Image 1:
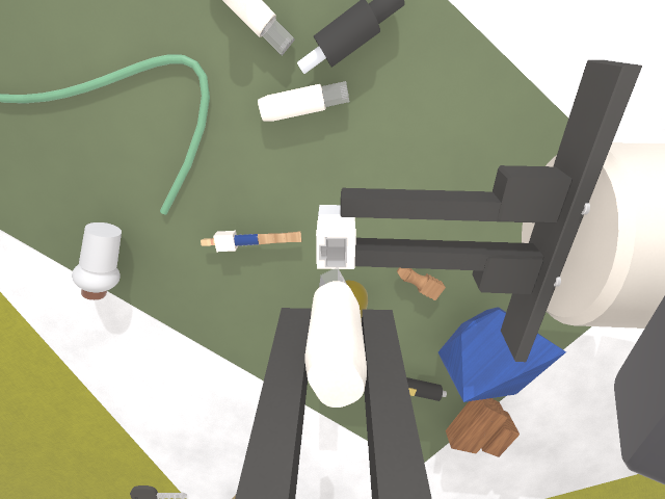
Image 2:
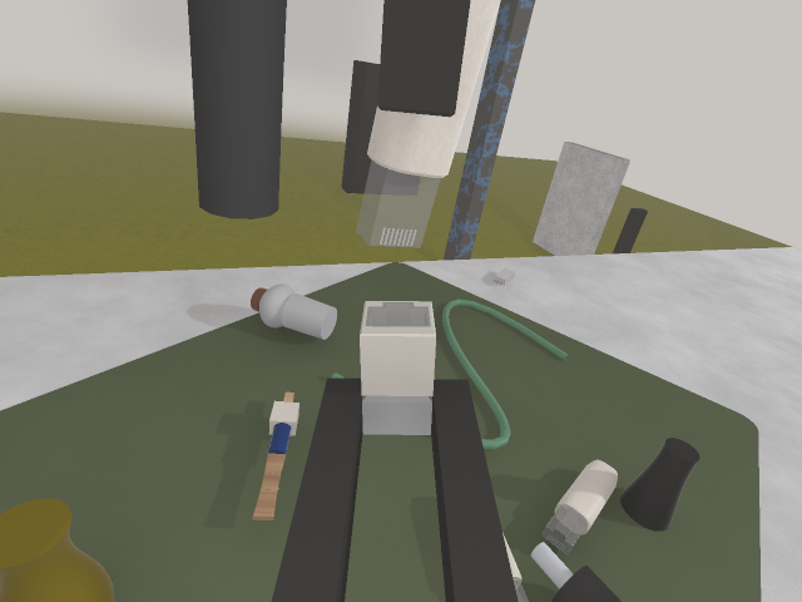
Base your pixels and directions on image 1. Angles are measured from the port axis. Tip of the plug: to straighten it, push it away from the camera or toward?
Toward
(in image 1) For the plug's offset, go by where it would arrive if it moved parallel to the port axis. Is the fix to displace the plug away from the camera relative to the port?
No
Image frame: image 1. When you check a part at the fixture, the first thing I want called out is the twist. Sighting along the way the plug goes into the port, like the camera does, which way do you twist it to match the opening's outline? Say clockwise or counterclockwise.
clockwise
